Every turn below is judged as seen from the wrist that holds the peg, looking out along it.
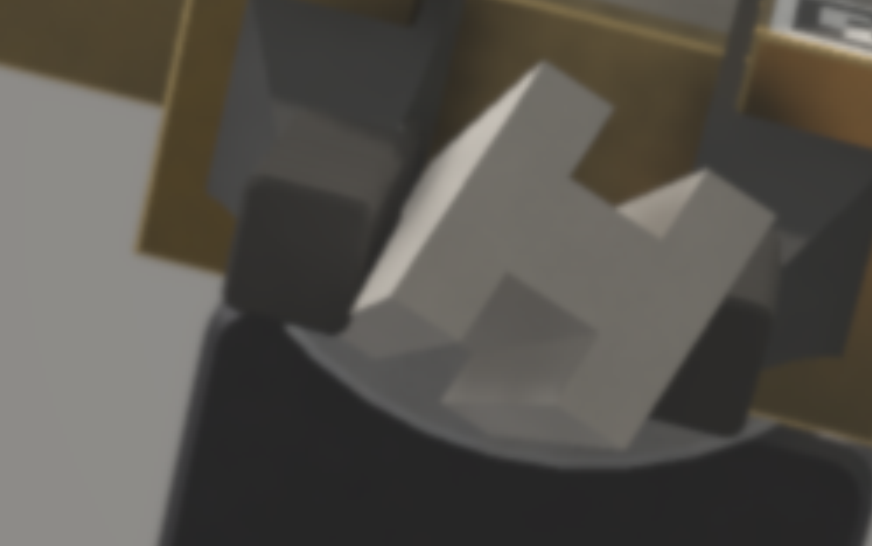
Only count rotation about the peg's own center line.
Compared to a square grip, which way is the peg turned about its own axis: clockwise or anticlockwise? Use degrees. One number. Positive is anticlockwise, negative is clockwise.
18

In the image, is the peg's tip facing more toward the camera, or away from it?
toward

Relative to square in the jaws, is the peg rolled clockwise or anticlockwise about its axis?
anticlockwise
